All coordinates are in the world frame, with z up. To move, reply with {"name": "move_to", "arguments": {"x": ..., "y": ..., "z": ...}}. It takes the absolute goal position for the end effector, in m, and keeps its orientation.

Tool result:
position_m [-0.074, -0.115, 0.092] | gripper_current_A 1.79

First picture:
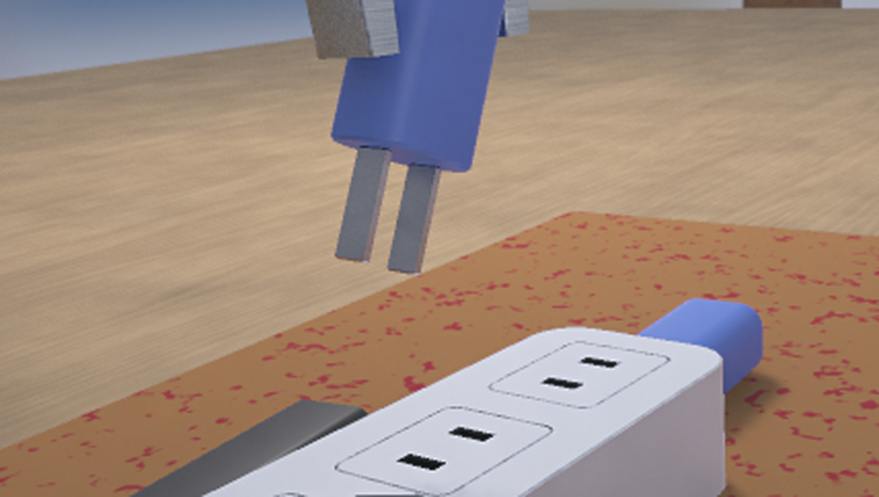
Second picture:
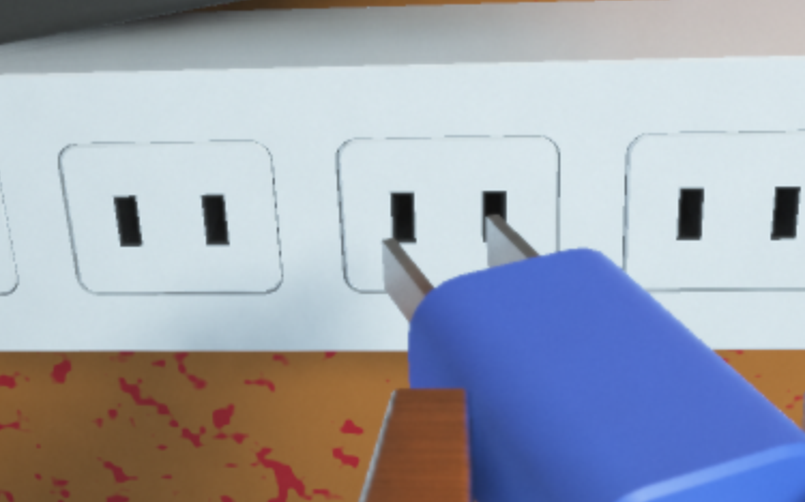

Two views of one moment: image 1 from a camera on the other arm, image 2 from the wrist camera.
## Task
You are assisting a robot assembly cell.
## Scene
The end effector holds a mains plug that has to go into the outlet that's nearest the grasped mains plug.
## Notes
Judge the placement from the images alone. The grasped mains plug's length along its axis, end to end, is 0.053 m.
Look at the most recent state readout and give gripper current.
1.79 A
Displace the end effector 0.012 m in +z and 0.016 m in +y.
{"name": "move_to", "arguments": {"x": -0.074, "y": -0.099, "z": 0.104}}
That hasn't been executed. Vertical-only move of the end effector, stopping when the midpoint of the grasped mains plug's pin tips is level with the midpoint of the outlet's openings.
{"name": "move_to", "arguments": {"x": -0.074, "y": -0.115, "z": 0.062}}
